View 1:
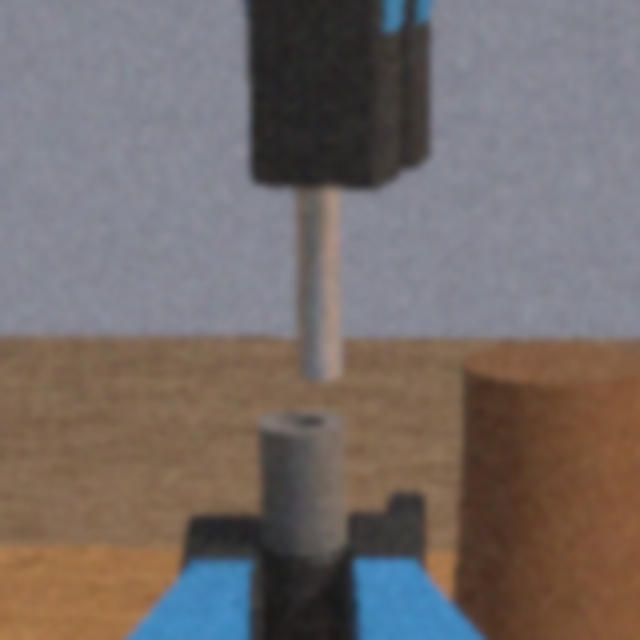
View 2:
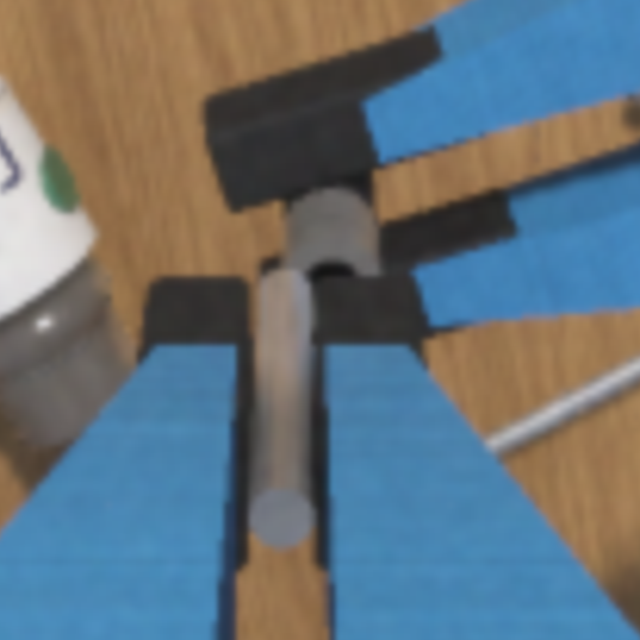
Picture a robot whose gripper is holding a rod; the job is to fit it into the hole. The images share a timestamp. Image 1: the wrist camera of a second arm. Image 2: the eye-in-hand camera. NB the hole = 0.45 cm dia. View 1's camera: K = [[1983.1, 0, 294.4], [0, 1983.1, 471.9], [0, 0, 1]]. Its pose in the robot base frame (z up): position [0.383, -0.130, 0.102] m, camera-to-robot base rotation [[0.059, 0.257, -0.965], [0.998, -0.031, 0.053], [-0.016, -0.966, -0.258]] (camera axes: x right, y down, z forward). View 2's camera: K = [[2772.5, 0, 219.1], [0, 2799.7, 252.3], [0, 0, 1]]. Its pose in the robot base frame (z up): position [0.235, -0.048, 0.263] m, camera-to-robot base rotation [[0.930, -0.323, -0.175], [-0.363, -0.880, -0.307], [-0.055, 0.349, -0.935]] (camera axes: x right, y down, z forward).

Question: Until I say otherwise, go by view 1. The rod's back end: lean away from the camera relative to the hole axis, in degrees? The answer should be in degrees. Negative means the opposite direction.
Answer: 0

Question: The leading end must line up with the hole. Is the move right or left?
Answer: Left

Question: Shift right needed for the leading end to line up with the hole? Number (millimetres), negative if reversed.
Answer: -1.8

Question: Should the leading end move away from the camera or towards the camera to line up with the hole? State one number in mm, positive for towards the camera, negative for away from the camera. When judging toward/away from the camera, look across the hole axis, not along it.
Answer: +3.3

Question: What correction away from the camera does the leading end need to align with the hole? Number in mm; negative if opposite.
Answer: -3.3

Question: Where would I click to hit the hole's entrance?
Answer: (301, 421)

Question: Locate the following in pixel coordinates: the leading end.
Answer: (319, 374)

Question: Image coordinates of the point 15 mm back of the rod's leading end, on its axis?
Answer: (317, 215)

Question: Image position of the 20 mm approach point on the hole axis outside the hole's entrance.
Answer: (297, 206)

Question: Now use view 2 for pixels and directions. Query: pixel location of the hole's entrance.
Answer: (331, 286)

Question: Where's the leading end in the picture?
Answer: (284, 294)

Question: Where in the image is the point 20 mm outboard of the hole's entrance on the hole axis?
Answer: (334, 385)

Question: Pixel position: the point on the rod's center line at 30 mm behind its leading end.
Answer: (282, 454)

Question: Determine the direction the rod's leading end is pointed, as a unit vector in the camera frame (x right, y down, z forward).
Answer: [0.03, -0.34, 0.94]

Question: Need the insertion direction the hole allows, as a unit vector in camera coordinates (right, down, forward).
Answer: [0.03, -0.34, 0.94]

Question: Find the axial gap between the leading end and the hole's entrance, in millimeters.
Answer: 3.6 mm

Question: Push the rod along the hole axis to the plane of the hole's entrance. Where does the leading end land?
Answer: (284, 277)

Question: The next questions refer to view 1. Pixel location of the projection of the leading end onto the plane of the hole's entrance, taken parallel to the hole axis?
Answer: (319, 412)

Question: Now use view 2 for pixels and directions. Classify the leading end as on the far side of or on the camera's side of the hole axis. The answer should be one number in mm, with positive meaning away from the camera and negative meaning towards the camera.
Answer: -0.8

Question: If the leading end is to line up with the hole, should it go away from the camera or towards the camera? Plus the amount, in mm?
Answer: Away, 0.8 mm
